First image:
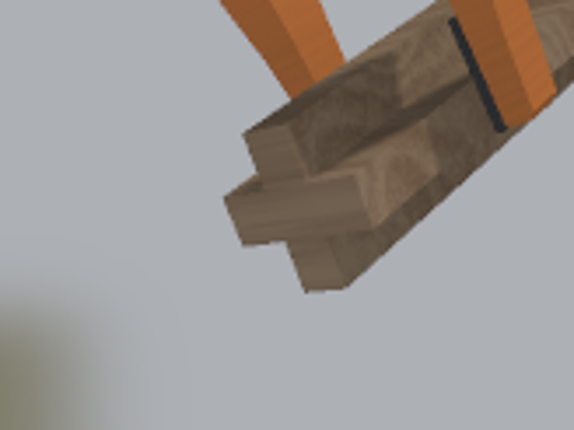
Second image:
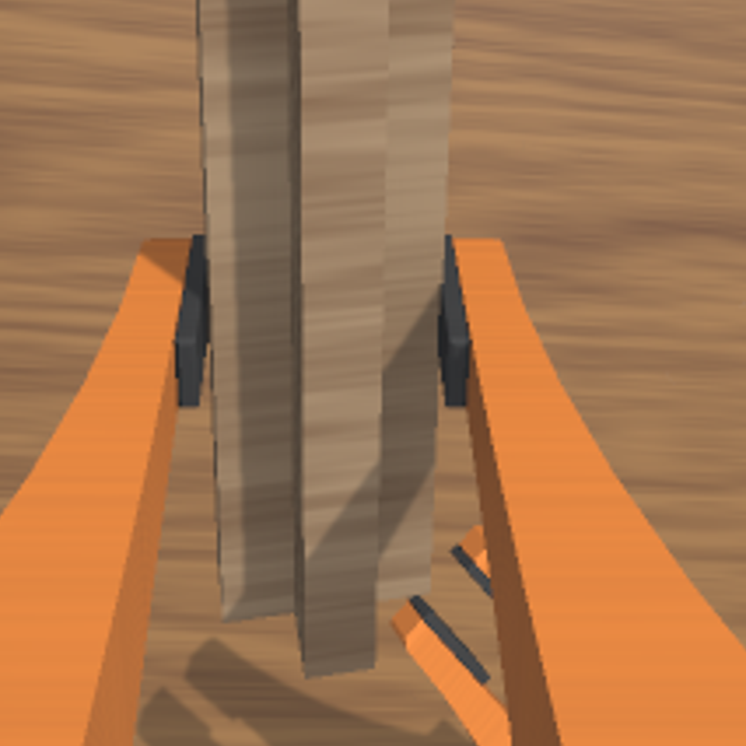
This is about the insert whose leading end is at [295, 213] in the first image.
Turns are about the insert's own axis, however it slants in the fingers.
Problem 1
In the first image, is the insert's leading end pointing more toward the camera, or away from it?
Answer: Toward
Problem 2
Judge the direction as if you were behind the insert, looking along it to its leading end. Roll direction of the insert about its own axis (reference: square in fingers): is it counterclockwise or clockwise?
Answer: Counterclockwise
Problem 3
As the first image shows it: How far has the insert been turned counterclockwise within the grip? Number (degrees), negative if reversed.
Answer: -9
